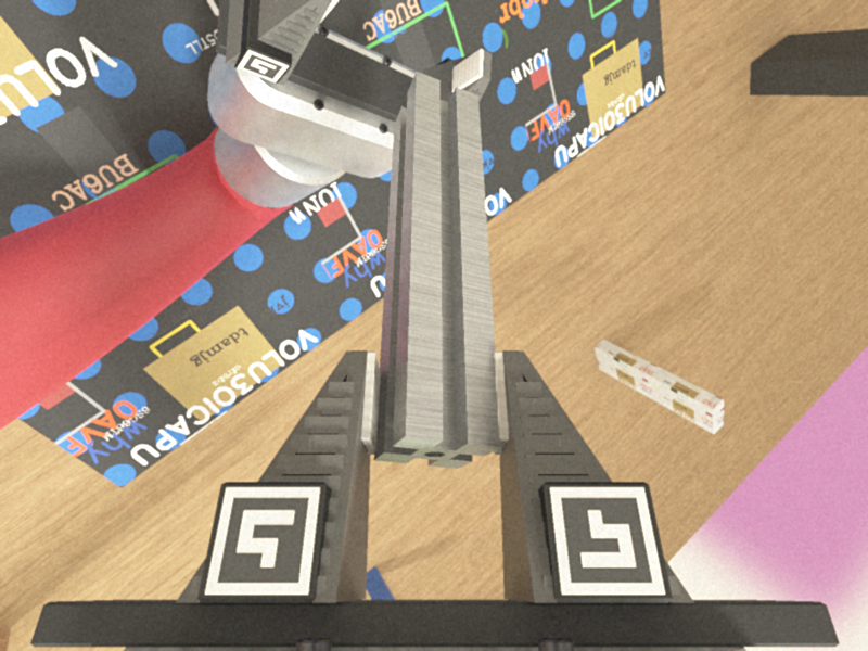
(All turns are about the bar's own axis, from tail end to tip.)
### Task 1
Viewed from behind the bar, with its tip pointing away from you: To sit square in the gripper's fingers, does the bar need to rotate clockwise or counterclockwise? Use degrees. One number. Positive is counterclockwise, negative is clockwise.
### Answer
+23
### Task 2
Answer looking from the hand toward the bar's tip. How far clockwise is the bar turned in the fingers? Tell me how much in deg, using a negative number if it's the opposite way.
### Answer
+23
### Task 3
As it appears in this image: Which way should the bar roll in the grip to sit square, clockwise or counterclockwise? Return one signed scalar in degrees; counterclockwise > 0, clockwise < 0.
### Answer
+23
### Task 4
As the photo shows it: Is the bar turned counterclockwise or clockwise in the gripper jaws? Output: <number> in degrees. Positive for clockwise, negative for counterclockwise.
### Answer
+23
